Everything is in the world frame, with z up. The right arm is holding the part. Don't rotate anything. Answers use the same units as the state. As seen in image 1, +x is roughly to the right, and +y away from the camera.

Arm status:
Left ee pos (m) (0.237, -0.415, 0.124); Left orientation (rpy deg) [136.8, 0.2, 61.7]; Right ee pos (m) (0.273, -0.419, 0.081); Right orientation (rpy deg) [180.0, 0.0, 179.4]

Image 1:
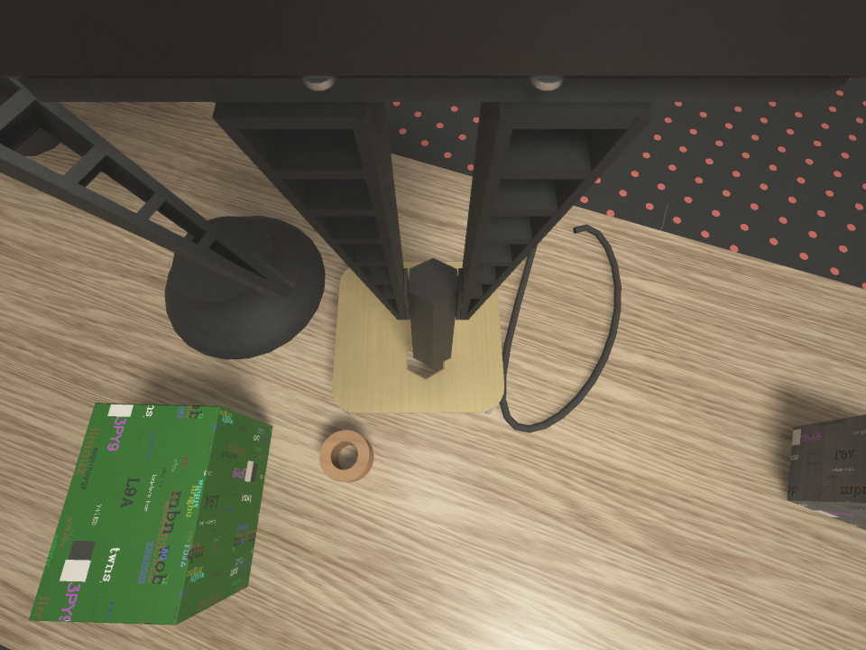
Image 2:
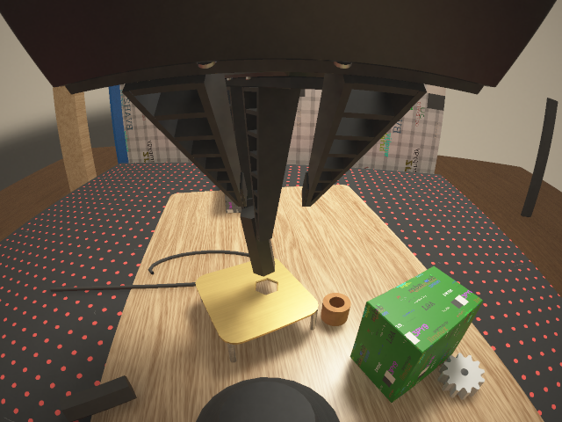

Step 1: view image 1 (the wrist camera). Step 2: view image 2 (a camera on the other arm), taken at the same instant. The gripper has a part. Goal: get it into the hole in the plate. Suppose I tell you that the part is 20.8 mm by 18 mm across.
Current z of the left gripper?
0.124 m
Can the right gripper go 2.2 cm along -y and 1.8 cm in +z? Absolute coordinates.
(0.273, -0.441, 0.099)
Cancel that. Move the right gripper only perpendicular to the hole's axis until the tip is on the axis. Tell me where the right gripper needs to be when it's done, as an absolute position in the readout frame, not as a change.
(0.269, -0.419, 0.081)
